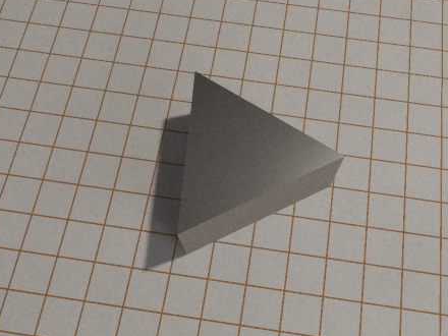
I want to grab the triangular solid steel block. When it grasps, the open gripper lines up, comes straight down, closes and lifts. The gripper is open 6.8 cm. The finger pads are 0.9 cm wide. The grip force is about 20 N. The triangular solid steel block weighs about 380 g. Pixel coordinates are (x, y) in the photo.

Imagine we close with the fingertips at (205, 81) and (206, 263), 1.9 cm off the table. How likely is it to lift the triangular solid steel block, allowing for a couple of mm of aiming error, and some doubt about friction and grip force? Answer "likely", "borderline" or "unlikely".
borderline
